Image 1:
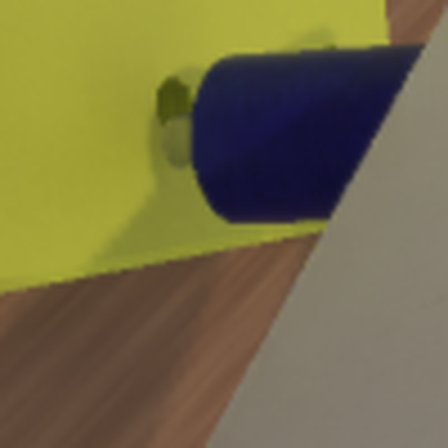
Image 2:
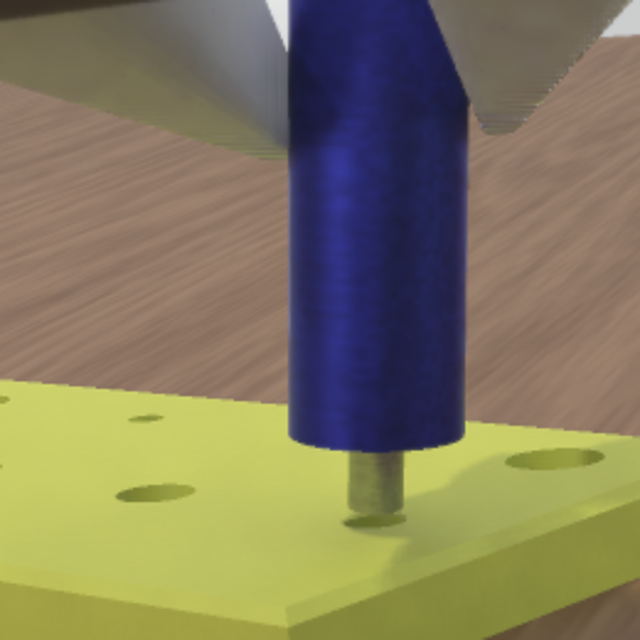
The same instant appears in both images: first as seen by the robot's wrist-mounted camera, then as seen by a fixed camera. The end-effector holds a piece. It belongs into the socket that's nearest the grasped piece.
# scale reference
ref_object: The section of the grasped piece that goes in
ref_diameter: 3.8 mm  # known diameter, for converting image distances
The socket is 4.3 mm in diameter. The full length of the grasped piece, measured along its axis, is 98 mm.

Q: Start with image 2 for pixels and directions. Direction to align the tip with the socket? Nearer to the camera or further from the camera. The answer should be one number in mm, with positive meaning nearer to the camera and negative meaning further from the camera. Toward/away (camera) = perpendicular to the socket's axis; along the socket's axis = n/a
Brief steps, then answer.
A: Image 2: tip at (375,507), socket at (374,520)
Image 1: tip at (176,142), socket at (176,107)
Let g be the gap along the axis, d the offset away from image 2's camera, and s the offset to the right in image 2
s ≈ 0.2 mm
In image 2 it looks 0.8 mm out along the axis: 0.97 g + 0.23 d = 0.8
In image 1 it looks 2.4 mm across the axis (down is positive): -0.64 d + 0.77 s = 2.4
Solving: g = 1.7 mm, d = -3.5 mm
Answer: -3.5
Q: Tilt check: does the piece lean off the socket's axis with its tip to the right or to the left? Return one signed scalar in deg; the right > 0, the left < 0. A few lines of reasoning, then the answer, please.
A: Tip at (375,507)
30 mm back along its center line: (378,55)
If it were straight, that would be at (346,57)
The difference has a component of 32.2 px to the right
At about 15.6 px/mm, that's 32.2 / 15.6 = 2.1 mm
Its back end leans asin(2.1 / 30) = 4° that way, so its tip points to the left
Answer: -4
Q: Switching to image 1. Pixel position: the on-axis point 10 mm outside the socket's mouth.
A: (293,93)
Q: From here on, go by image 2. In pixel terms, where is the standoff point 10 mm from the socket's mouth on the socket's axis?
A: (364,376)
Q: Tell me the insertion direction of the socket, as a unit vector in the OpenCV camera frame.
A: [0.09, 0.97, 0.24]
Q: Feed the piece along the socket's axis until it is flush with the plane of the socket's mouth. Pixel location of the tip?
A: (377,532)
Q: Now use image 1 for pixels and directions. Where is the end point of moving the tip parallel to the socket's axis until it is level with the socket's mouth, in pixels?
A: (156,144)
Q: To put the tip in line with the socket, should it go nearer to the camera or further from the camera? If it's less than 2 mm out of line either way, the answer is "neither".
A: Further
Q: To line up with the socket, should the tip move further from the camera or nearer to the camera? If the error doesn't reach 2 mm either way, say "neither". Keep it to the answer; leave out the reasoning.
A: Further
